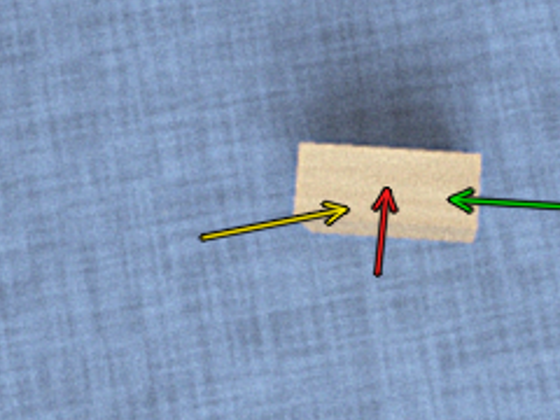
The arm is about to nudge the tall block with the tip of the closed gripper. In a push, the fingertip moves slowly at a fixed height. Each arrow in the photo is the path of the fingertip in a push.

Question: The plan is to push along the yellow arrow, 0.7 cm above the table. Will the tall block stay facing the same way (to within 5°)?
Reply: Yes
